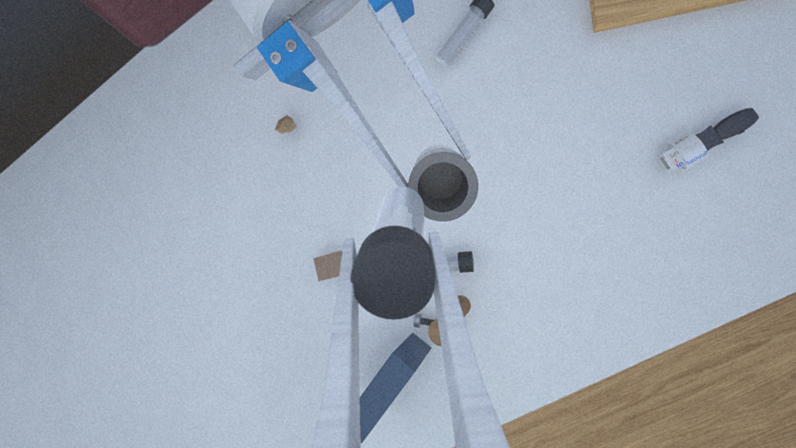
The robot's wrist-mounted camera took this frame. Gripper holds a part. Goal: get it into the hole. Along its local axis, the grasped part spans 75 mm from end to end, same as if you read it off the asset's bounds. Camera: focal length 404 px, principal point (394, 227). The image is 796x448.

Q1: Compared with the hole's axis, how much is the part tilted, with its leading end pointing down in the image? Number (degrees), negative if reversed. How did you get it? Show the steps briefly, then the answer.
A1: Leading end at (402, 206)
50 mm back along its center line: (397, 247)
If it were straight, that would be at (392, 238)
The difference has a component of 9.5 px down in the image
At about 3.09 px/mm, that's 9.5 / 3.09 = 3.1 mm
Its tail end leans asin(3.1 / 50) = 4° that way, so its leading end points up in the image
Answer: -4
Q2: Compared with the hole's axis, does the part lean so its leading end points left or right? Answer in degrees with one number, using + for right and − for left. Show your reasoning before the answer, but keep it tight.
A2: Leading end at (402, 206)
50 mm back along its center line: (397, 247)
If it were straight, that would be at (392, 238)
The difference has a component of 5.1 px right
At about 3.2 px/mm, that's 5.1 / 3.2 = 1.6 mm
Its tail end leans asin(1.6 / 50) = 2° that way, so its leading end points left
Answer: -2
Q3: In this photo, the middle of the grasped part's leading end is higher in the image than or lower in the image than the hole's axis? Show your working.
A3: Leading end at (402, 206), hole at (442, 187)
Gap along the axis ≈ 0.9 mm
Pushed straight in, it lands at (402, 206)
Its miss has a component of 19.5 px down in the image
Scale that way ≈ 2.31 px/mm
Offset = 19.5 / 2.31 = 8.4 mm
Answer: lower
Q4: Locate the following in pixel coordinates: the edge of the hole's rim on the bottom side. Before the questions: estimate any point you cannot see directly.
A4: (442, 212)
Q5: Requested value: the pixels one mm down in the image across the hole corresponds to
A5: 2.3
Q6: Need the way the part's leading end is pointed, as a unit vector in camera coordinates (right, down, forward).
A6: [0.05, -0.30, 0.95]
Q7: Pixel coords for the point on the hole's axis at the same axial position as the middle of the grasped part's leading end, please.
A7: (442, 187)
